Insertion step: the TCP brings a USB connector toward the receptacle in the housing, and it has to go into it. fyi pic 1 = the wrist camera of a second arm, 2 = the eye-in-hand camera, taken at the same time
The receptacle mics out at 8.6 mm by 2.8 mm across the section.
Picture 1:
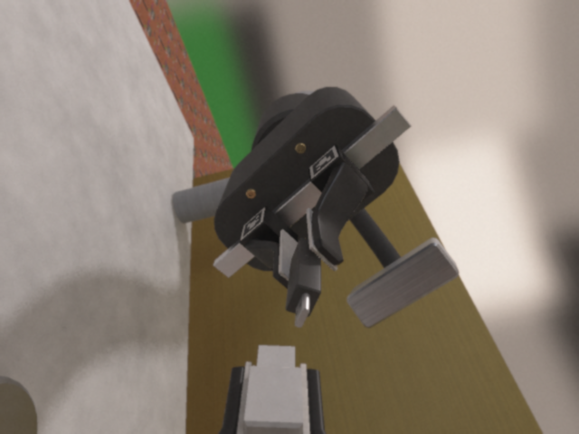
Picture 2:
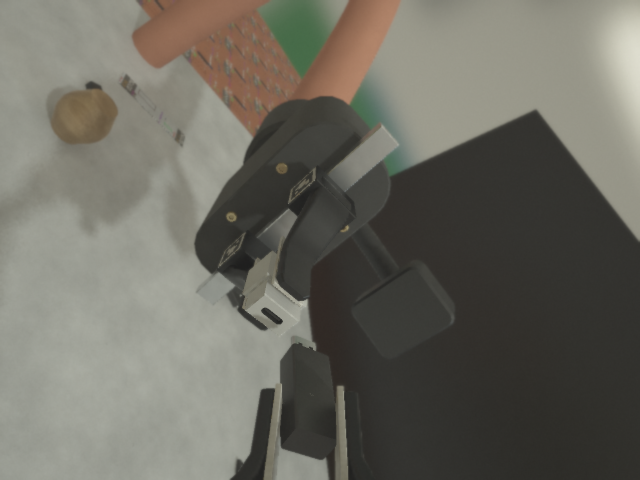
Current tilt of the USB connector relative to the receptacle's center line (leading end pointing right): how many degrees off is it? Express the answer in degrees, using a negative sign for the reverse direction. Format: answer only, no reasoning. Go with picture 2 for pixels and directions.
-5
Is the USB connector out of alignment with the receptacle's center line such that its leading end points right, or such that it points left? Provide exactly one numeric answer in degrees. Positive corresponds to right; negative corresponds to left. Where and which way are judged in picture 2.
-5
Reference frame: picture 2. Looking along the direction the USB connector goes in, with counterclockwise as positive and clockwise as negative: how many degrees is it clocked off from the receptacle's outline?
15°
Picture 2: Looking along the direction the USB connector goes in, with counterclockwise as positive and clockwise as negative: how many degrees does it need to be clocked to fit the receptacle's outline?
-15°
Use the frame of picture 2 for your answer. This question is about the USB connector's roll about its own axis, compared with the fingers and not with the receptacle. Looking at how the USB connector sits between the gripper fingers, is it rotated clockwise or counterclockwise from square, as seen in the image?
Clockwise
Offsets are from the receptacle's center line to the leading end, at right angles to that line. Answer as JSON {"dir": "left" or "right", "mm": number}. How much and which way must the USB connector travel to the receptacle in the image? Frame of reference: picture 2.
{"dir": "left", "mm": 10.6}
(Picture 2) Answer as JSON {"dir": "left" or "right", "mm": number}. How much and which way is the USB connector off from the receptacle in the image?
{"dir": "right", "mm": 10.6}
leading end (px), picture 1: (302, 318)
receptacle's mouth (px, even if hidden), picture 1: (276, 365)
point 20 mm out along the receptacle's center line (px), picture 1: (278, 316)
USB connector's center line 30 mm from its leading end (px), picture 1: (305, 258)
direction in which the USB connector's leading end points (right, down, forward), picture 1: [-0.08, 0.51, -0.86]
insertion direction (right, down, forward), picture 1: [-0.02, 0.45, -0.89]
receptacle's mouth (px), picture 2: (272, 316)
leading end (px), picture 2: (303, 341)
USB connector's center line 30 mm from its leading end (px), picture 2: (309, 429)
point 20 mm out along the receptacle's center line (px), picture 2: (264, 362)
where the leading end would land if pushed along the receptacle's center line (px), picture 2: (304, 318)
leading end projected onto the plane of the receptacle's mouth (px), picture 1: (303, 346)
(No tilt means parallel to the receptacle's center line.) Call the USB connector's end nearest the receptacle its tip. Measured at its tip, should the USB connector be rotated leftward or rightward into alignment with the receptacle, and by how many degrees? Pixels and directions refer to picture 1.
Rightward, 4°
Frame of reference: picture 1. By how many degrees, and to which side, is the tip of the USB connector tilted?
4° to the left
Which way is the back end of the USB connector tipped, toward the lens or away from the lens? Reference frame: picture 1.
Toward the lens
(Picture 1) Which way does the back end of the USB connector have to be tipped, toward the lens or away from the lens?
Away from the lens
